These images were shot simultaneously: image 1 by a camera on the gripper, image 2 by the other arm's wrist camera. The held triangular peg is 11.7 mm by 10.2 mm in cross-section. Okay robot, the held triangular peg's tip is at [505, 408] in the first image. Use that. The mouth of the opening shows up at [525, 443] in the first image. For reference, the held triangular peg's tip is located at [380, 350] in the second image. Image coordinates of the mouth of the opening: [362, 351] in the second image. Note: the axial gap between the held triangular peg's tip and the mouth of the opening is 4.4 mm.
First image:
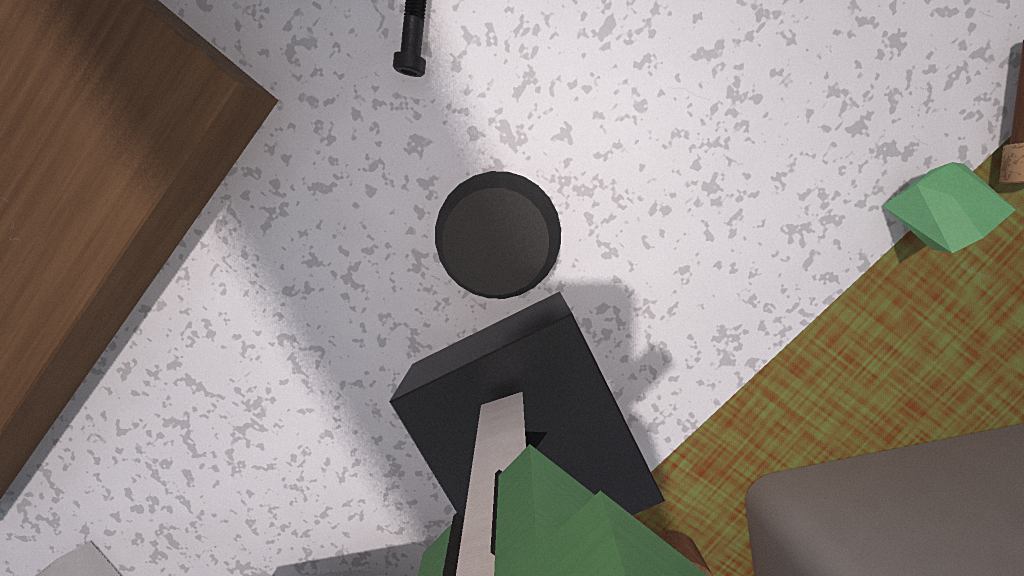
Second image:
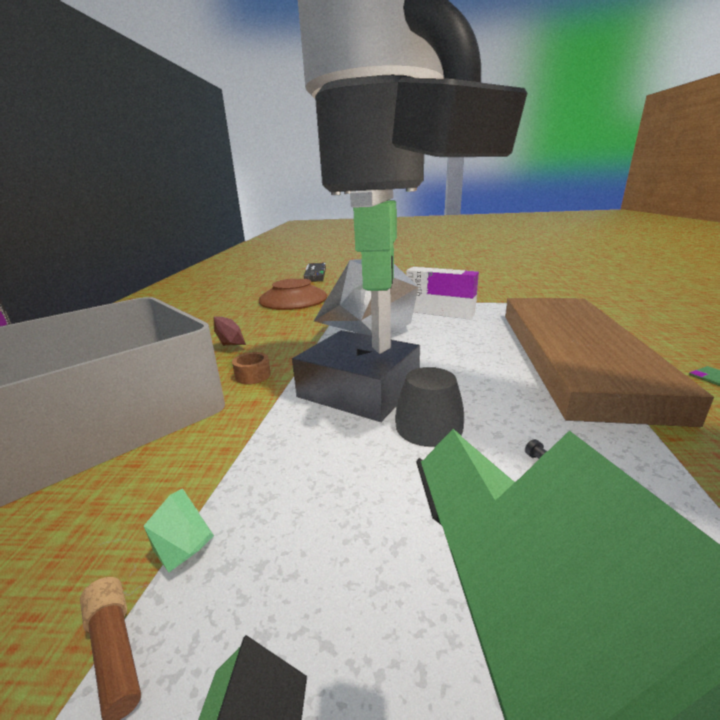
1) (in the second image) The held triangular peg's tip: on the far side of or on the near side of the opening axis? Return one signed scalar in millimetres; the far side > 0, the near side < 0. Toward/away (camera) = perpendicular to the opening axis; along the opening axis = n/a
-8.0

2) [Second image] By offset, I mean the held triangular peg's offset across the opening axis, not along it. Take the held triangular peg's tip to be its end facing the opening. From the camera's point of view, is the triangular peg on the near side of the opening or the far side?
The near side.

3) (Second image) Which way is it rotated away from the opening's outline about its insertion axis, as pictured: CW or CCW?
CCW
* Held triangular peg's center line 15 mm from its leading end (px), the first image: [505, 439]
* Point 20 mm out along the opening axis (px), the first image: [528, 490]
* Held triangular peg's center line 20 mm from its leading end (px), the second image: [380, 320]
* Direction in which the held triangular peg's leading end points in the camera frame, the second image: [0.04, 0.91, 0.42]
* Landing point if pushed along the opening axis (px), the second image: [380, 356]
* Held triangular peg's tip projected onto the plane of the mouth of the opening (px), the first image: [506, 401]
